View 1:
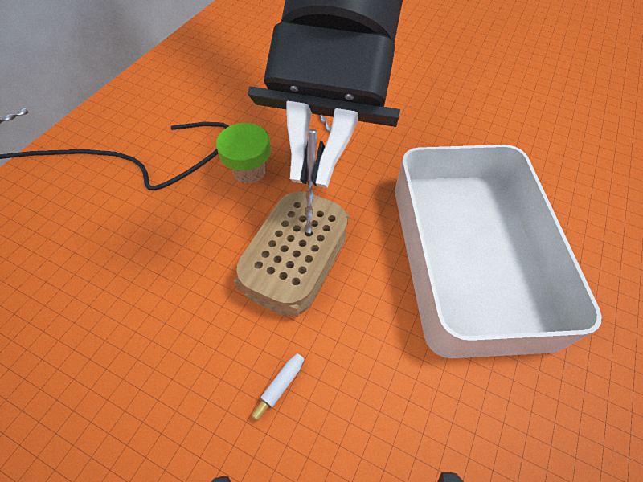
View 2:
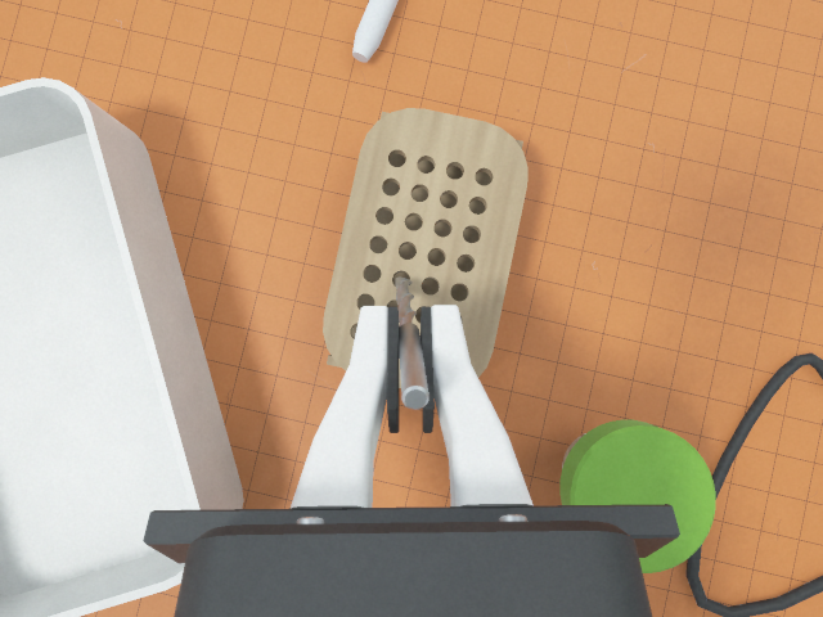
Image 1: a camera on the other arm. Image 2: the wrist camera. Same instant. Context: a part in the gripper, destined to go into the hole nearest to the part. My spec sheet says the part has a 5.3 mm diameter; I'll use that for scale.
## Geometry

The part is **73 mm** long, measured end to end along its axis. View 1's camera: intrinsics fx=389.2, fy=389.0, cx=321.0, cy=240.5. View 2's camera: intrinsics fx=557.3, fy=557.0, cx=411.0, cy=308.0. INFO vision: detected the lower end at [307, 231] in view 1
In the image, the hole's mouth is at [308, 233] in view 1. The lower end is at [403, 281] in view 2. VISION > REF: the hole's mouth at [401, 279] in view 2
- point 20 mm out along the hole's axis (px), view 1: [308, 216]
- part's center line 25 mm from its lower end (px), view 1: [309, 200]
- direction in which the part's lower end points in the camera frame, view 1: [-0.06, 0.83, 0.56]
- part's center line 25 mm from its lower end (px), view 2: [406, 309]
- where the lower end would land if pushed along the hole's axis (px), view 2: [403, 281]
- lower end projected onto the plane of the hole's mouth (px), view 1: [307, 232]
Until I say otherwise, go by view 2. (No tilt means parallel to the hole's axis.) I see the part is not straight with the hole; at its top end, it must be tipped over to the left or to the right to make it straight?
It must be tipped to the left.
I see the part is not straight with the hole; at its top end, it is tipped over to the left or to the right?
It is tipped to the right.
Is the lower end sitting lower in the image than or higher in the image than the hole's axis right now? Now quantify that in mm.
1 mm lower
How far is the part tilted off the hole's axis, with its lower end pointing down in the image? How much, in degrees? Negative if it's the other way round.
-24
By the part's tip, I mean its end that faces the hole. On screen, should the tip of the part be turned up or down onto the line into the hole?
down
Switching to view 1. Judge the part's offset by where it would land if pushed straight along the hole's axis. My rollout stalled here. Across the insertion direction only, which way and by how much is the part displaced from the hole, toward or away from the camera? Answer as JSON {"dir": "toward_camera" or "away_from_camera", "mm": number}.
{"dir": "away_from_camera", "mm": 1}
